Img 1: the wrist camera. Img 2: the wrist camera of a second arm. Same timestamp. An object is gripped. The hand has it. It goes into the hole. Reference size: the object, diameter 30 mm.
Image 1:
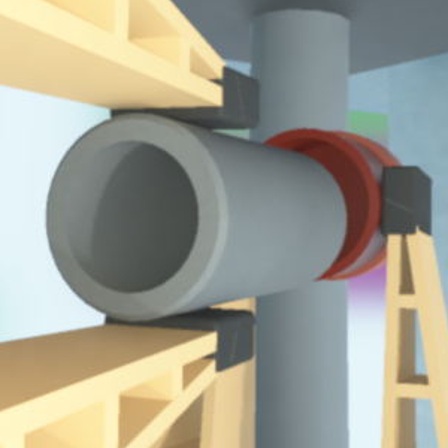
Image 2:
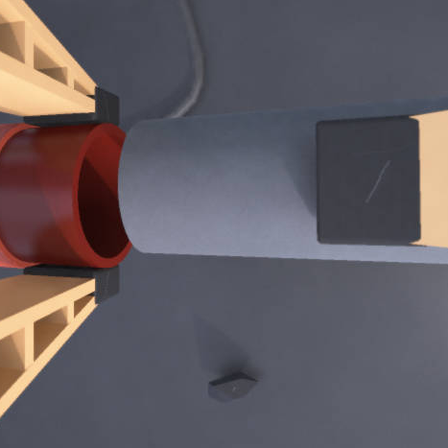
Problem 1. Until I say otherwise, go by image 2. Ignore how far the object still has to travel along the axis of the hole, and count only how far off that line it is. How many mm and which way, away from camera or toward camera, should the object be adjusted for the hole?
3 mm away from the camera.
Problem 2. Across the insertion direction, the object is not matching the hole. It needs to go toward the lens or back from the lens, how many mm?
Back from the lens, 3 mm.
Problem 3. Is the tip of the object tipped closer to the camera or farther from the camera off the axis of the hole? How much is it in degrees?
1.0° closer
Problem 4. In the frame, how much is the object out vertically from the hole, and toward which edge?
2 mm, toward the top edge
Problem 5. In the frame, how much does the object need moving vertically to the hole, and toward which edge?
2 mm, toward the bottom edge
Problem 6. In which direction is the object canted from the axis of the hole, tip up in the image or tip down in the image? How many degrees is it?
0.7° down
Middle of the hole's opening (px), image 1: (303, 204)
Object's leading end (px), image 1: (279, 219)
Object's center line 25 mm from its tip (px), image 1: (232, 218)
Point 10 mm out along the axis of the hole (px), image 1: (289, 204)
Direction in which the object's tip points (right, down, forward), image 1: [0.33, 0.02, 0.94]
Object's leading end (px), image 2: (147, 186)
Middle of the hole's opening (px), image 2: (111, 195)
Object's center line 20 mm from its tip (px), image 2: (234, 184)
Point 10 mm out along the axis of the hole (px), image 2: (148, 195)
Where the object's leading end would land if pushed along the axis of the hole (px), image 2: (104, 187)
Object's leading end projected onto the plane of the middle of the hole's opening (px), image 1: (295, 219)
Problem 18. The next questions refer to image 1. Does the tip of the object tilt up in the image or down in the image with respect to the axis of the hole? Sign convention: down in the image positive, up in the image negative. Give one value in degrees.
1.0
